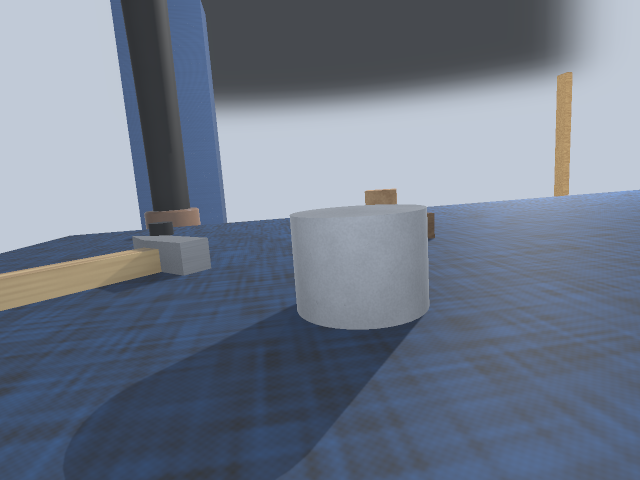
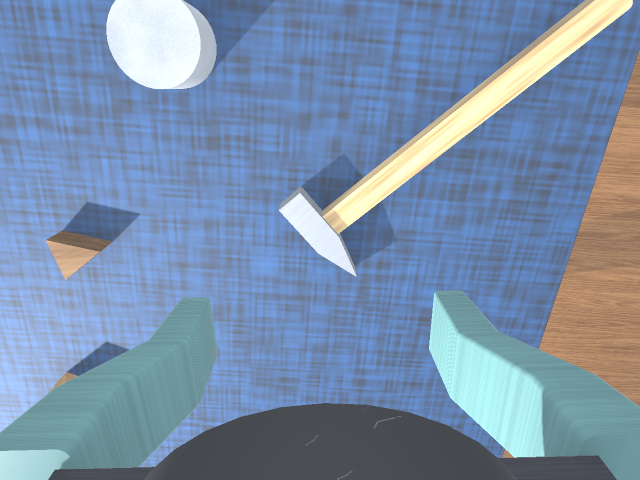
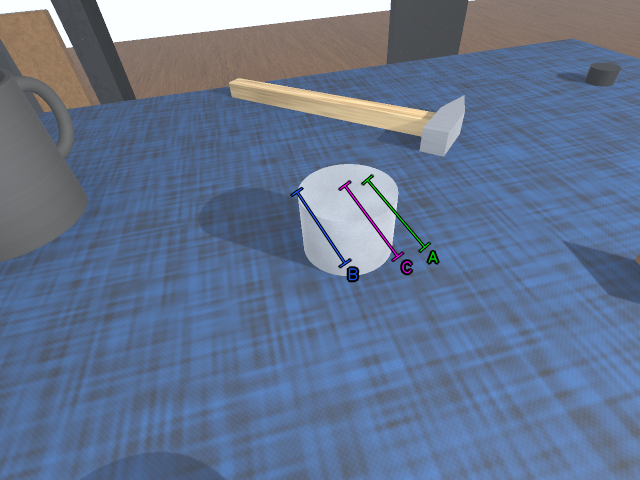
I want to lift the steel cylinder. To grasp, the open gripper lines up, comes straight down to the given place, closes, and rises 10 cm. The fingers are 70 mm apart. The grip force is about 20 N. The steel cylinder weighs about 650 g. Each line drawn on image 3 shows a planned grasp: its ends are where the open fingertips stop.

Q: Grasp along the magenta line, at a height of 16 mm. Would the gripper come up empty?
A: No.
